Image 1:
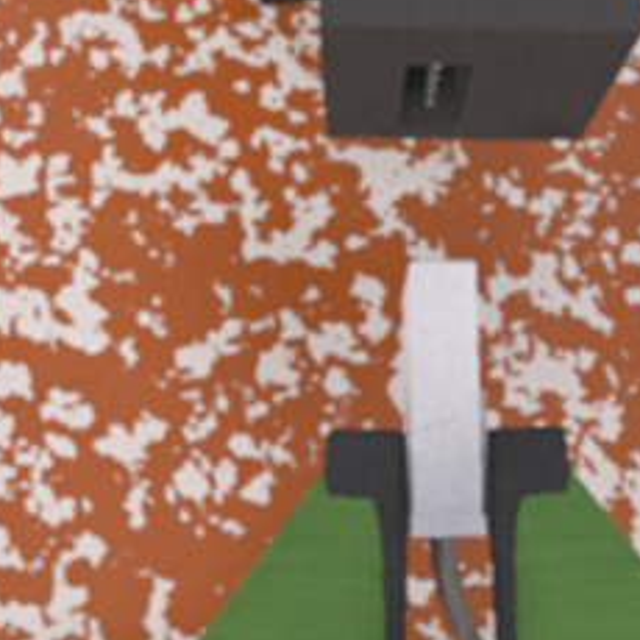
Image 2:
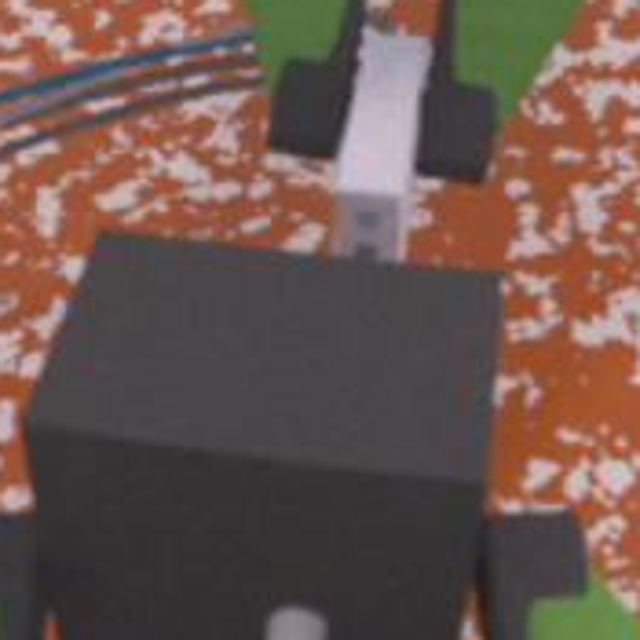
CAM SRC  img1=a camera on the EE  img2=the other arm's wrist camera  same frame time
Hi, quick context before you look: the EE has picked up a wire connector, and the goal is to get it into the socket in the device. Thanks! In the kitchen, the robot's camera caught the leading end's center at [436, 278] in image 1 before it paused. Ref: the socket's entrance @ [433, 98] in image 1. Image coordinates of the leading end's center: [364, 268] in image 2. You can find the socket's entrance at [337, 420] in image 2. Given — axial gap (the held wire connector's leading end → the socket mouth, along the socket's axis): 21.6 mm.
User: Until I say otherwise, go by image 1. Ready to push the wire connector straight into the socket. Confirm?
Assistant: Yes. It's lined up and straight, so slide it straight in.
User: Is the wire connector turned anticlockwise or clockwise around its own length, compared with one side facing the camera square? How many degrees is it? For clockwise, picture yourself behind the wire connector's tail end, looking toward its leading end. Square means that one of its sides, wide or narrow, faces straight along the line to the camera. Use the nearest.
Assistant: 4 degrees clockwise
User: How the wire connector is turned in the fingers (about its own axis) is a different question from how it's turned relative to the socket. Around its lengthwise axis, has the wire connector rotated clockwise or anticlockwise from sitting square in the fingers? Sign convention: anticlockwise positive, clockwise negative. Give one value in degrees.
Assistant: -4
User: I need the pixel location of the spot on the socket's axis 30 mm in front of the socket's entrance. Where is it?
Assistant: [436, 352]
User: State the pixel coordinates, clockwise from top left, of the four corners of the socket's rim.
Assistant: [406, 64], [473, 66], [457, 126], [398, 125]
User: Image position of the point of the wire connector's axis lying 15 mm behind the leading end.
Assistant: [438, 411]
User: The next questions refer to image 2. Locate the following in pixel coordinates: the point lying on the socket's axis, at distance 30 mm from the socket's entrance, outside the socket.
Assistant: [374, 217]
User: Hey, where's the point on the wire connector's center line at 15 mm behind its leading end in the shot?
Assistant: [380, 180]
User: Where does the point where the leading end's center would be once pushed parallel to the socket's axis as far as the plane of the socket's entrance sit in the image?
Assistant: [336, 420]
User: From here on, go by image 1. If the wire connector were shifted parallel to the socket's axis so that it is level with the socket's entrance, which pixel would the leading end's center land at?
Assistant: [434, 98]
